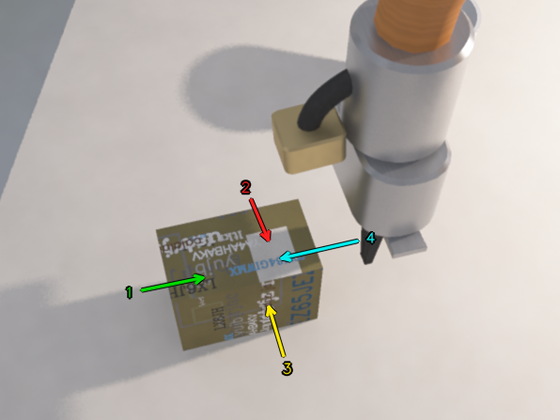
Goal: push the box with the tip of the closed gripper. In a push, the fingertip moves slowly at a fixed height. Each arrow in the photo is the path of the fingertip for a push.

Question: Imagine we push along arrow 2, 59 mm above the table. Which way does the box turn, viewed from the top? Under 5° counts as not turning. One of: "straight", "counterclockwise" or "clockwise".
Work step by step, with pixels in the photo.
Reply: The push goes from [251, 199] to [268, 239].
In the photo, it goes mostly down.
The center of mass is at [239, 276]. Projected to the push's height, it's at [238, 261].
The push's line passes right of the center of mass.
Pushing down, right of the center of mass, turns it clockwise.
Answer: clockwise
